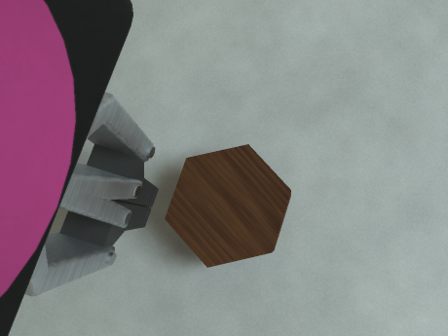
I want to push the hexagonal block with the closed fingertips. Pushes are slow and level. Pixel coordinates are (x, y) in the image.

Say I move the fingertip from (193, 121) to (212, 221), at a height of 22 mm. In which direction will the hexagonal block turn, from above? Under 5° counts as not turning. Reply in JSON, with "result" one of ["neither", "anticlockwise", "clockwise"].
{"result": "anticlockwise"}
